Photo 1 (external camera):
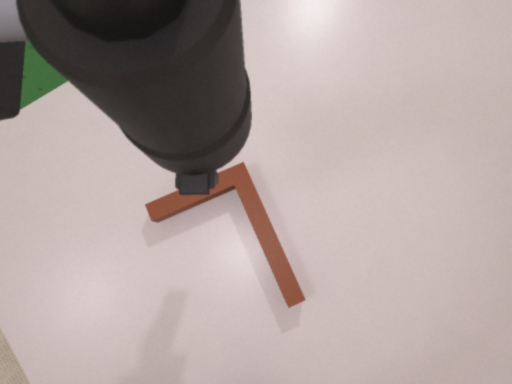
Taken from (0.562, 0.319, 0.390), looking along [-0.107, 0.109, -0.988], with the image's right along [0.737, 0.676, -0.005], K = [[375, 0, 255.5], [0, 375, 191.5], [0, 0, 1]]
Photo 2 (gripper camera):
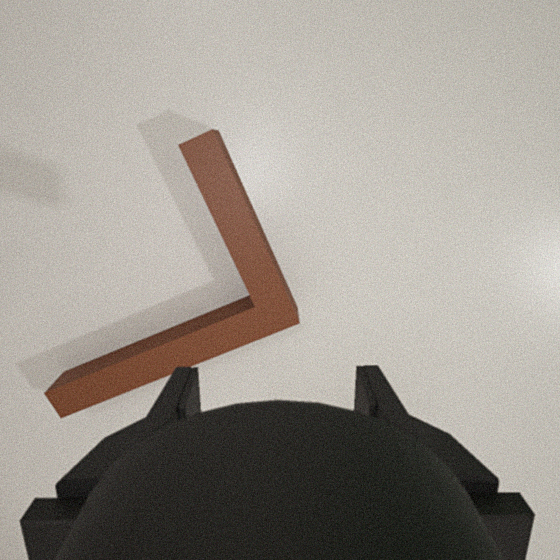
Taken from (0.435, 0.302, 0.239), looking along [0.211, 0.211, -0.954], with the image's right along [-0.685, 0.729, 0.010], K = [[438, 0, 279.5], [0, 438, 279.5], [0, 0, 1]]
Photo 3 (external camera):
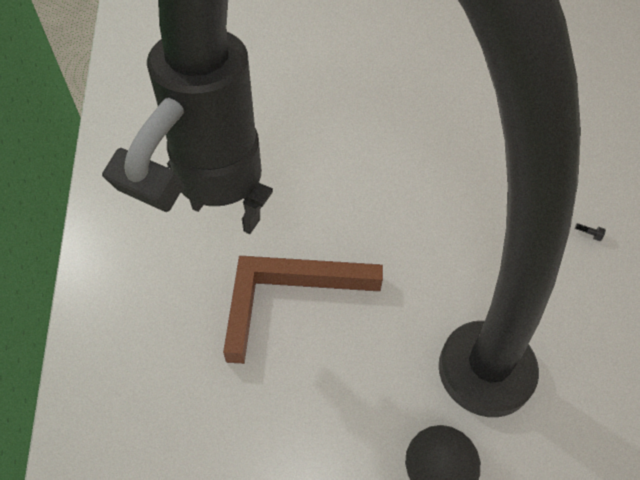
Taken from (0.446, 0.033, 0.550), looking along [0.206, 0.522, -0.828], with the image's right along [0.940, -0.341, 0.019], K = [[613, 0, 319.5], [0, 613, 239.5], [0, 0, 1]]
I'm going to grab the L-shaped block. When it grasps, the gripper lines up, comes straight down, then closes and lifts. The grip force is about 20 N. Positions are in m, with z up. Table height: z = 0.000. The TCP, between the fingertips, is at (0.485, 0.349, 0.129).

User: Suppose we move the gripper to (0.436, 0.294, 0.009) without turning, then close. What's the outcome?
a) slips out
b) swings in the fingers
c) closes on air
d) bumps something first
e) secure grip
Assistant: d

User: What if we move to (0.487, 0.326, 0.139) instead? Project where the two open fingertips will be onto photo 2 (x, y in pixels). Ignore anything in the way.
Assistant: (119, 368) and (293, 367)

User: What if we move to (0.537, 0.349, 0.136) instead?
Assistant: (82, 521) and (231, 519)

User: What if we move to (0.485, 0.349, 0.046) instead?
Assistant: (229, 297) and (323, 296)

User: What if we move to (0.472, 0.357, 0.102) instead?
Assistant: (253, 341) and (382, 339)

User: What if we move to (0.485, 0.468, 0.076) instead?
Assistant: (419, 486) and (514, 485)

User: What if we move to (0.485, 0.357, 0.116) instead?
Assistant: (227, 386) and (364, 385)
